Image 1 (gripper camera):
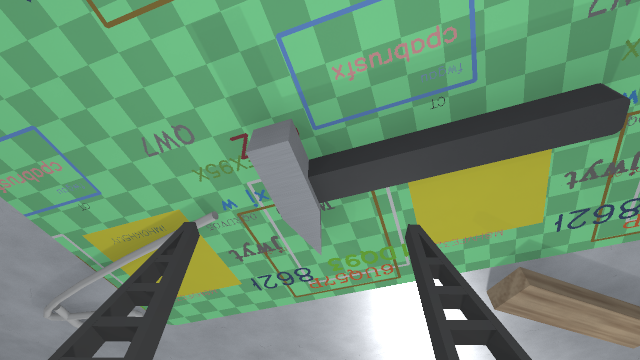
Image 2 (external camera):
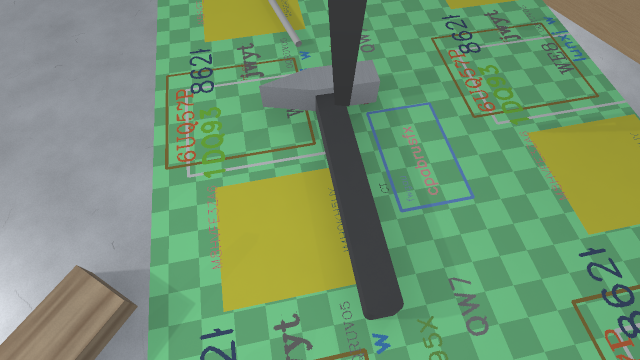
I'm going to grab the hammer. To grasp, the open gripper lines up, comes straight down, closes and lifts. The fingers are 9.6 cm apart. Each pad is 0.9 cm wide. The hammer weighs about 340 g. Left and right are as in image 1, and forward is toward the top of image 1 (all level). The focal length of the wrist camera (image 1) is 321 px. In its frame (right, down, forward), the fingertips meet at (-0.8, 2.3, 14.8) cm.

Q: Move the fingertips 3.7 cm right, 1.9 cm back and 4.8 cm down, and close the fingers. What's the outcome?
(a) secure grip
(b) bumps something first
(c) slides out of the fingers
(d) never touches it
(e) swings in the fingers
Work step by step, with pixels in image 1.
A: Open fingertips: (289, 192) and (445, 194)
Their height above the table: 1.3 cm
Way in: a finger hits the hammer at (279, 209).
Answer: b
